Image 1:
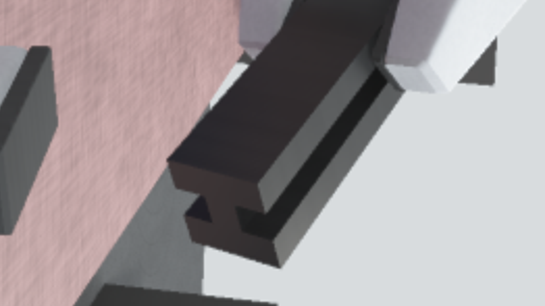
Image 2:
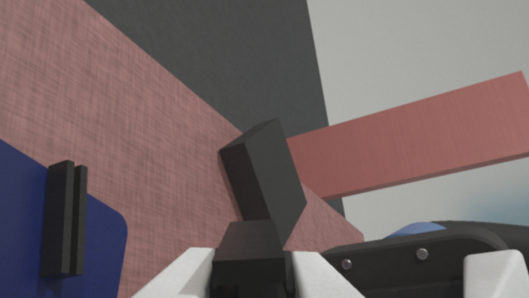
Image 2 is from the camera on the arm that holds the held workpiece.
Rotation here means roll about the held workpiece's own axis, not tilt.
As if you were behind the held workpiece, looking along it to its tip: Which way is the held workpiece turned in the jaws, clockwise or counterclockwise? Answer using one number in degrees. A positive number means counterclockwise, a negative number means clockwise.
5
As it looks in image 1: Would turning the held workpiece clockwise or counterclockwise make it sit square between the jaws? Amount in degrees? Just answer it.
5 degrees counterclockwise
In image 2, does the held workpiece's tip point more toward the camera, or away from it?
away
